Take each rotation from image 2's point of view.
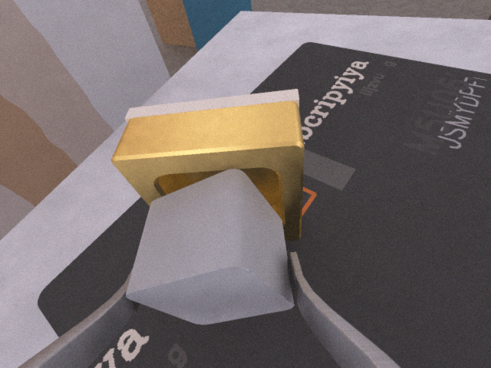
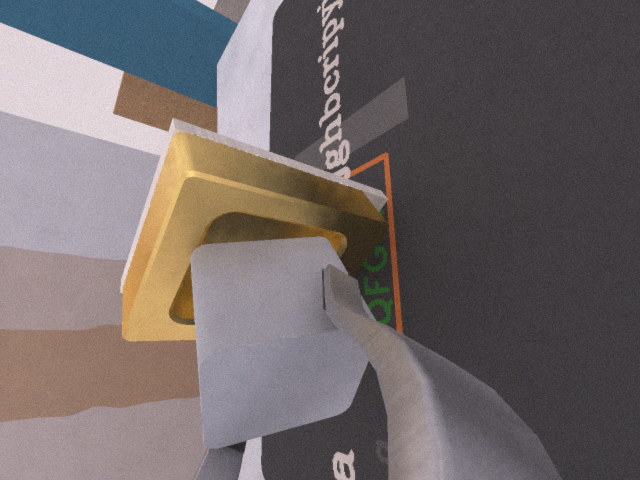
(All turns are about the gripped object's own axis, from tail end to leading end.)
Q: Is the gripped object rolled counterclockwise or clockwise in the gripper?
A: Counterclockwise

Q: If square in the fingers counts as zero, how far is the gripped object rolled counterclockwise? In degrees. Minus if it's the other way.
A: 26.4
